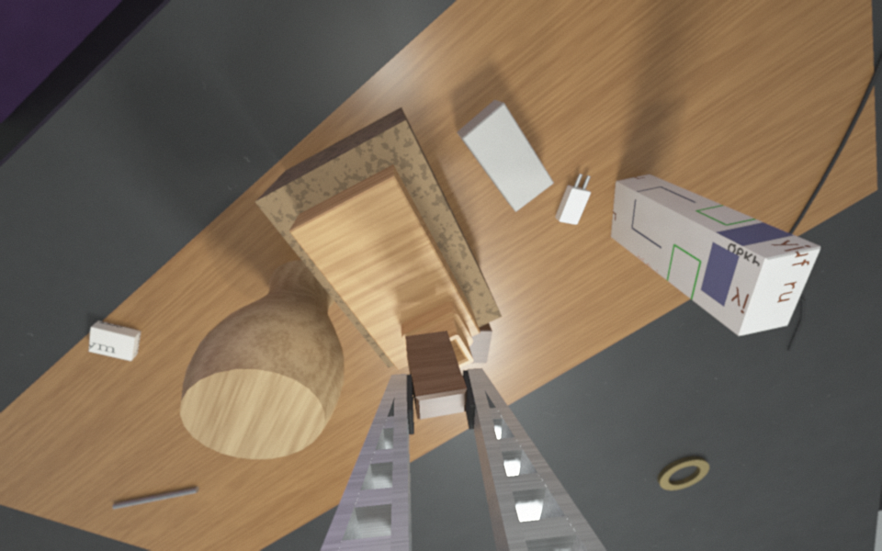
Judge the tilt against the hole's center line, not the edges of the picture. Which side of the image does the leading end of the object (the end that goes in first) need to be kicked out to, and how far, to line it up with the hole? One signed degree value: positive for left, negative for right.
-4°
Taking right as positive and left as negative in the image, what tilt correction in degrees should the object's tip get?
4°
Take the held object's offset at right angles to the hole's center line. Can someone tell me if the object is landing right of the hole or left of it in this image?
It's landing left of it.
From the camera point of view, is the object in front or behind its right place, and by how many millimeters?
In front, 12 mm
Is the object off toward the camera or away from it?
toward
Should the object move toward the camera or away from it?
away
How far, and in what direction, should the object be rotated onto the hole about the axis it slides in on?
25 degrees counterclockwise
